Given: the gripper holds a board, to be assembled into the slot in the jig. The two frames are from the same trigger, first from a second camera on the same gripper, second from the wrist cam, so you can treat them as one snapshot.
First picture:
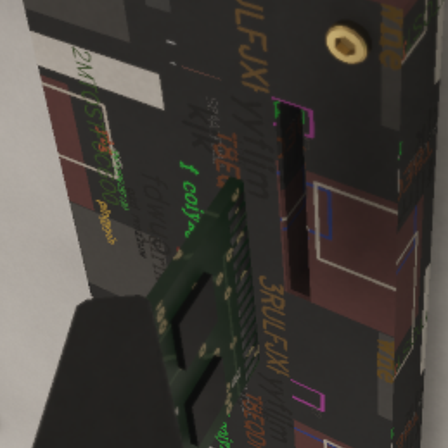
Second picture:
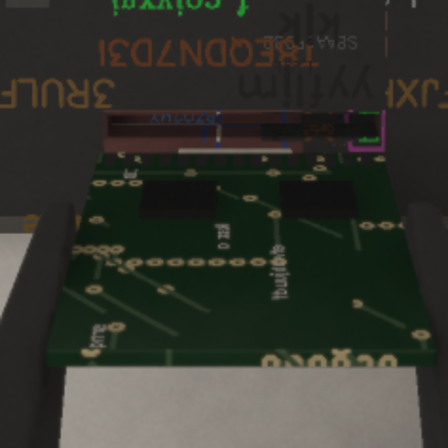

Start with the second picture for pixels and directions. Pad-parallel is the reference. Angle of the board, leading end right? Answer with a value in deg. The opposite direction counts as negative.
0

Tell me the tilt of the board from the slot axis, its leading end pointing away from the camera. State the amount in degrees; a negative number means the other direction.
-4

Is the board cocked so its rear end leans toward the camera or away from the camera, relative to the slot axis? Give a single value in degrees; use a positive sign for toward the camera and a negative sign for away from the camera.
-4
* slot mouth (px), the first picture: (294,207)
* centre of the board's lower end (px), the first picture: (246,274)
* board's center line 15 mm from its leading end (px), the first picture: (184,372)
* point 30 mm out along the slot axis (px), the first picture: (156,391)
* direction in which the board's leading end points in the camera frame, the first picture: [0.50, -0.61, 0.62]
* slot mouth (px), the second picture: (243,126)
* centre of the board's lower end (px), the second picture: (240,158)
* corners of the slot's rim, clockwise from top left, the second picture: (106,115), (380,115), (379,138), (107,138)
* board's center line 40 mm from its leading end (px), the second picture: (241,352)
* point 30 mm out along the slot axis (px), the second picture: (244,219)
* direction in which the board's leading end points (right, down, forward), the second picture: [0.00, -0.19, 0.98]
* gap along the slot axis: 11 mm
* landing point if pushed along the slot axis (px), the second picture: (240,127)
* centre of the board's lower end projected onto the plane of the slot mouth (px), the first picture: (294,209)

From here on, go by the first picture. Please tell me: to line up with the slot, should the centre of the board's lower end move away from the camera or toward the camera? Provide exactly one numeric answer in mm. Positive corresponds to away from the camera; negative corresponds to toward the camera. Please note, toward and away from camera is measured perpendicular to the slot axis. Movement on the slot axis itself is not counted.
0

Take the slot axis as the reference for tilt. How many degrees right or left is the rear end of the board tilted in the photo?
4° right.

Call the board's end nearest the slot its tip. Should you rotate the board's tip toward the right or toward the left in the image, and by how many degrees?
Toward the right, 4°
